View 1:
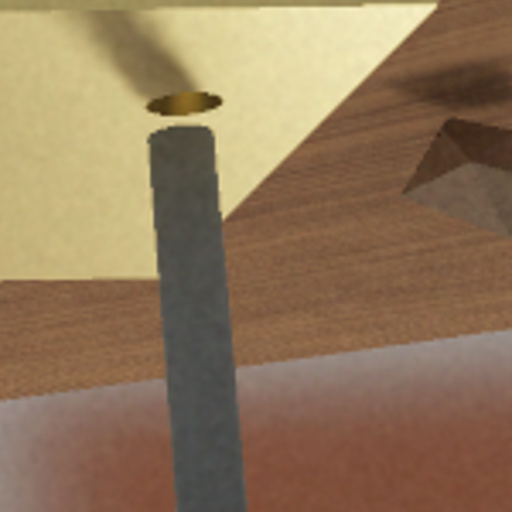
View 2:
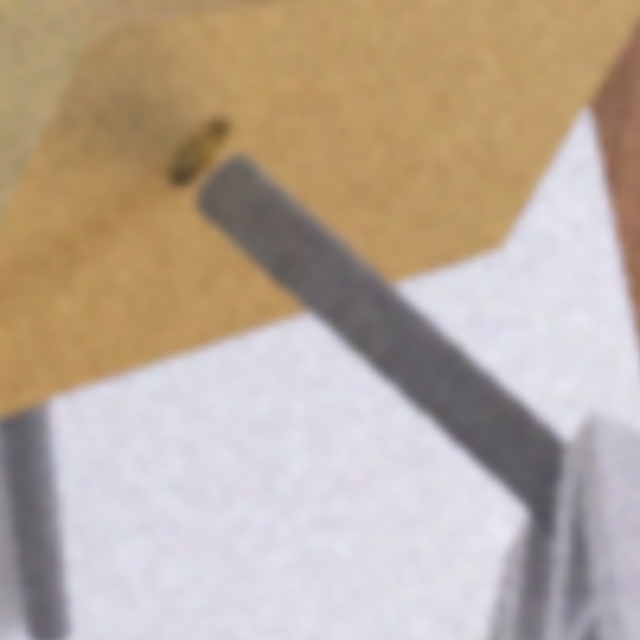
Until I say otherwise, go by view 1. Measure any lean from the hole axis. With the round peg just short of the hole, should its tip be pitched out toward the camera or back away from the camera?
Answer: Out toward the camera
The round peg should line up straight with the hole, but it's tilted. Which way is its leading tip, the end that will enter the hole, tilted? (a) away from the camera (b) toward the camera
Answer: a
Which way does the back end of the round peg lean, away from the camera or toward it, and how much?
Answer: Toward the camera, 5 degrees.
